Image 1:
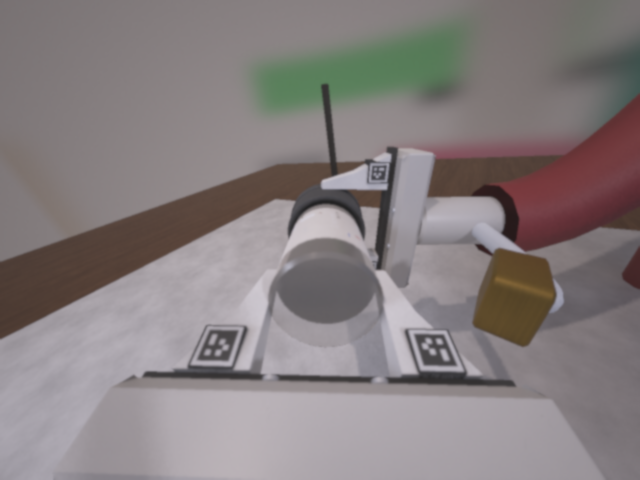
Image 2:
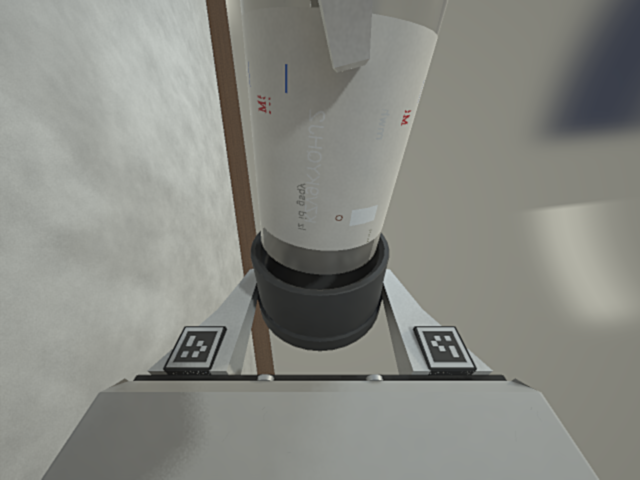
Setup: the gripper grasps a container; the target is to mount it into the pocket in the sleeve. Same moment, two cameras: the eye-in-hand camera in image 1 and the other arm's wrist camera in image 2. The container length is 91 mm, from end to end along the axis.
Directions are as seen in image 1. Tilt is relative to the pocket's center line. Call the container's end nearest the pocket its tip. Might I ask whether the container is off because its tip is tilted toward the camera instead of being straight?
No
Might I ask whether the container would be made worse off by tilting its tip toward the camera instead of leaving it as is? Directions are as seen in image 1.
No
